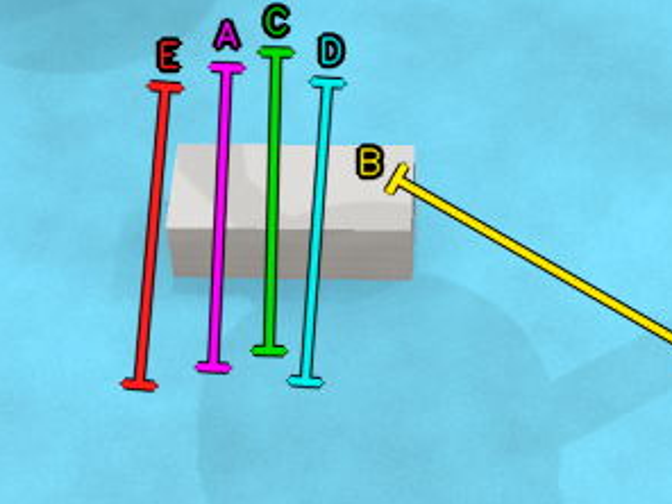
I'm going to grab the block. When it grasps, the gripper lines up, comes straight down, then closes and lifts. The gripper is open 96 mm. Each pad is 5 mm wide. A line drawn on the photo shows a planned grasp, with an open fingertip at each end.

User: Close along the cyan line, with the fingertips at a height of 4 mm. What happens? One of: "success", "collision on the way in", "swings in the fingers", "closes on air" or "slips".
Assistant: success
